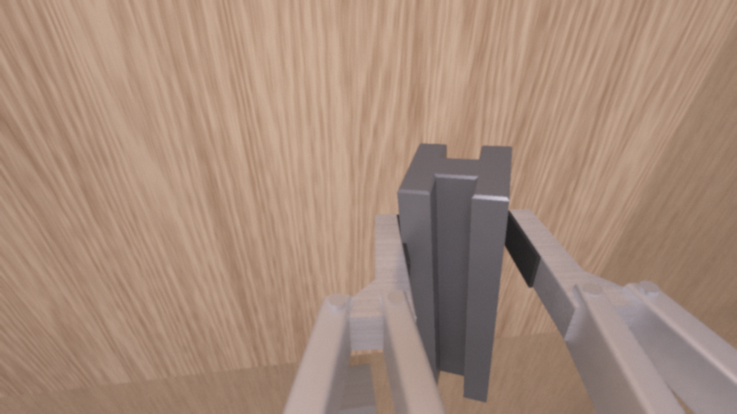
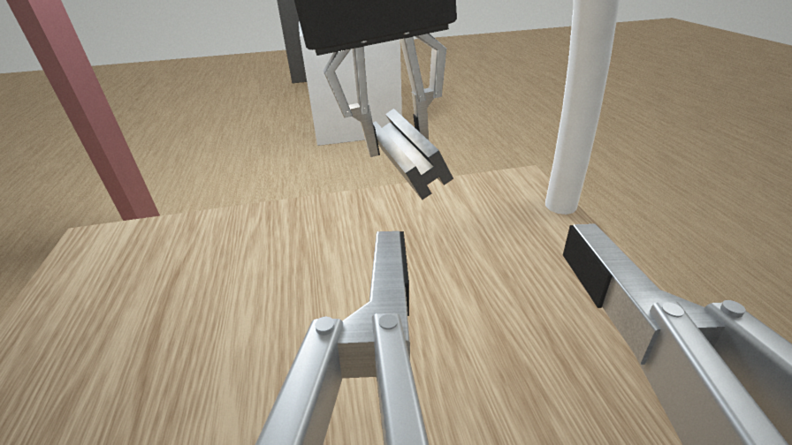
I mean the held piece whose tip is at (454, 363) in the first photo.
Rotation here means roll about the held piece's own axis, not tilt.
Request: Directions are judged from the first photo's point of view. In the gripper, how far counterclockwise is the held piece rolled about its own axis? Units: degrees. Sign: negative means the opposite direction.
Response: -21
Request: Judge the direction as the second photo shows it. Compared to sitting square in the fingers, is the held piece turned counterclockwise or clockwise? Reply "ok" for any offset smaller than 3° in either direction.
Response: Counterclockwise
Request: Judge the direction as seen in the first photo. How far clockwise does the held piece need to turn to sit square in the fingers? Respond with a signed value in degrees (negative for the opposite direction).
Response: -21
